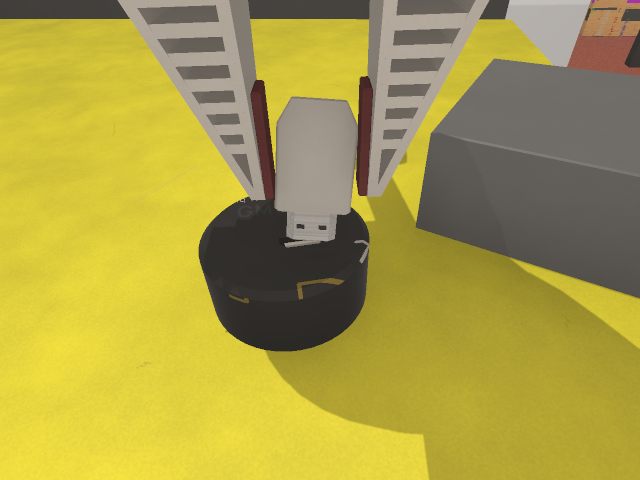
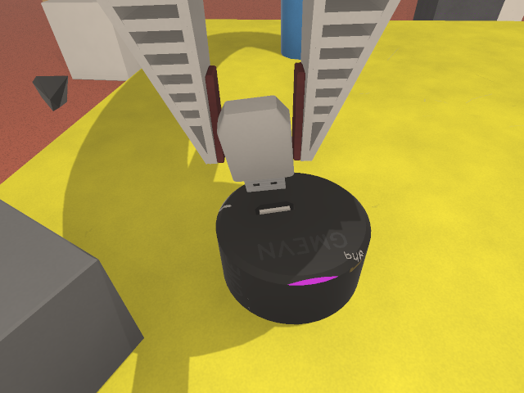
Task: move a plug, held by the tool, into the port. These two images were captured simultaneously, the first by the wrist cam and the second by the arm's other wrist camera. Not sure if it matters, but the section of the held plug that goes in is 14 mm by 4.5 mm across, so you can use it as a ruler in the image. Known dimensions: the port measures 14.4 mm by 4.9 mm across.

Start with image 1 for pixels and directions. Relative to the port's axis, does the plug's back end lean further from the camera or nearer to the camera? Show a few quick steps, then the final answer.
If it were straight, the plug would be seen about 50° from end-on
It's seen about 66° from end-on
Its back end leans 66 - 50 = 16° further from the camera, so its tip points nearer to the camera
Final answer: further
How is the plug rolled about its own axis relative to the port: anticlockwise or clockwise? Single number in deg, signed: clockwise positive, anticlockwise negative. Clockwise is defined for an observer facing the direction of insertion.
9
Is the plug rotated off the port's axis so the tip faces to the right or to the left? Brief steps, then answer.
Tip at (310, 237)
30 mm back along its center line: (317, 131)
If it were straight, that would be at (304, 142)
The difference has a component of 14.0 px to the right
At about 4.01 px/mm, that's 14.0 / 4.01 = 3.5 mm
Its back end leans asin(3.5 / 30) = 7° that way, so its tip points to the left
Final answer: left
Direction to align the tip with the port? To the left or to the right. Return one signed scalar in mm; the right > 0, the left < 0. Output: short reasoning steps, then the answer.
Tip at (310, 237), port at (302, 240)
Gap along the axis ≈ 5.8 mm
Pushed straight in, it lands at (311, 252)
Its miss has a component of 8.2 px to the right
Scale that way ≈ 3.28 px/mm
Offset = 8.2 / 3.28 = 2.5 mm
Final answer: -2.5
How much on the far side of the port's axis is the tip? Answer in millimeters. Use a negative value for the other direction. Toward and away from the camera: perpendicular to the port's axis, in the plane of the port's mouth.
-5.9
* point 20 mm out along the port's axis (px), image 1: (298, 185)
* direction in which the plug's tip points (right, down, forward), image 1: [-0.07, 0.91, 0.42]
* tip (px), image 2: (266, 185)
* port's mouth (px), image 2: (274, 207)
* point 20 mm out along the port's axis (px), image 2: (274, 162)
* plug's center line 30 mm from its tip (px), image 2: (254, 126)
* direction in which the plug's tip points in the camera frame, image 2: [0.12, 0.54, 0.83]
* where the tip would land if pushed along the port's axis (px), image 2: (266, 197)
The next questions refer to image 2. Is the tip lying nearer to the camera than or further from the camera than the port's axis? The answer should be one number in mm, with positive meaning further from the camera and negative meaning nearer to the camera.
5.6
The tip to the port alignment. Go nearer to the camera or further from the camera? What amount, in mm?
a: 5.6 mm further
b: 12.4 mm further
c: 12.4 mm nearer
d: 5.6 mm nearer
d
